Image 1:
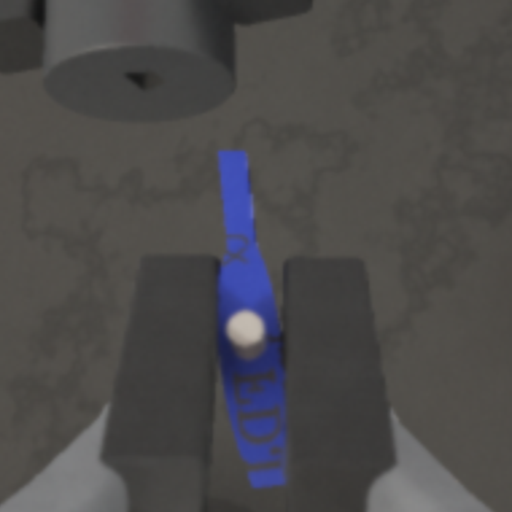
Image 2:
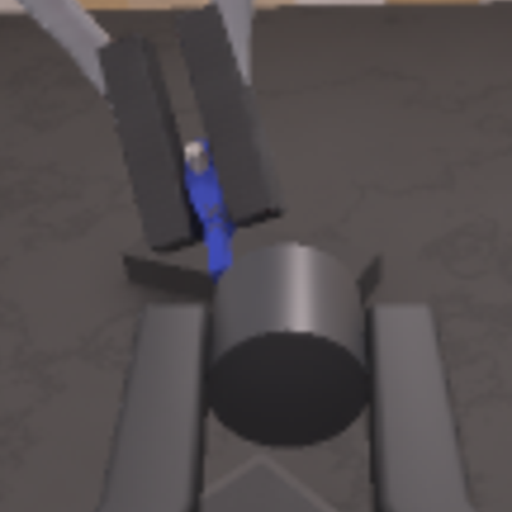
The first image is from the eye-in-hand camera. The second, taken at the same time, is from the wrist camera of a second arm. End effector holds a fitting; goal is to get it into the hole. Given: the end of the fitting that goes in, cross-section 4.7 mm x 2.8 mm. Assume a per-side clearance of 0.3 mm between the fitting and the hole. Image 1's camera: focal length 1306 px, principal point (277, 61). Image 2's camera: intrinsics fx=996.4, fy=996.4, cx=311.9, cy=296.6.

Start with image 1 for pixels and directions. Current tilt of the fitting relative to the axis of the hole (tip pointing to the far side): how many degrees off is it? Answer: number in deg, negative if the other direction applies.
8
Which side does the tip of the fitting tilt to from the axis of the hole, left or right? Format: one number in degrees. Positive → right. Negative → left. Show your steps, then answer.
Tip at (233, 158)
30 mm back along its center line: (261, 431)
If it were straight, that would be at (239, 441)
The difference has a component of 20.6 px right
At about 10.19 px/mm, that's 20.6 / 10.19 = 2.0 mm
Its tail end leans asin(2.0 / 30) = 4° that way, so its tip points left
So: -4
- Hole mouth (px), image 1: (146, 79)
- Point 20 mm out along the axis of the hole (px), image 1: (145, 253)
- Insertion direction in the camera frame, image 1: [-0.03, -0.91, 0.42]
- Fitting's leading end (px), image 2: (221, 277)
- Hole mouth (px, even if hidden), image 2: (276, 296)
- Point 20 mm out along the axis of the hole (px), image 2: (277, 219)
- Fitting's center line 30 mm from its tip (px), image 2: (209, 164)
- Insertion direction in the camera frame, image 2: [0.02, 0.62, -0.78]
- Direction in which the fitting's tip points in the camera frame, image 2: [0.14, 0.69, -0.71]
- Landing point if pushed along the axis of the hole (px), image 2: (218, 316)
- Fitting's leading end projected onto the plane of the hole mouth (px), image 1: (232, 78)
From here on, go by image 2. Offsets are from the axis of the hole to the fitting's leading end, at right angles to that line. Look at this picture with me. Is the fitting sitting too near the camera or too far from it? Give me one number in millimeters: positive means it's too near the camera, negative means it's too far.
-4.4 mm
